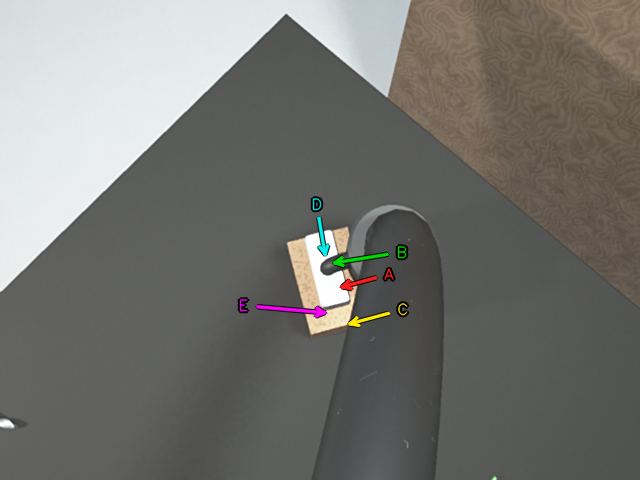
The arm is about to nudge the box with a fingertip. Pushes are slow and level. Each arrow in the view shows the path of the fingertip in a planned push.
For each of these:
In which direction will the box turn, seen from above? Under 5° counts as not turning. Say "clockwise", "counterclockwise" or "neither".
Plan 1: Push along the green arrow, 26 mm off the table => counterclockwise
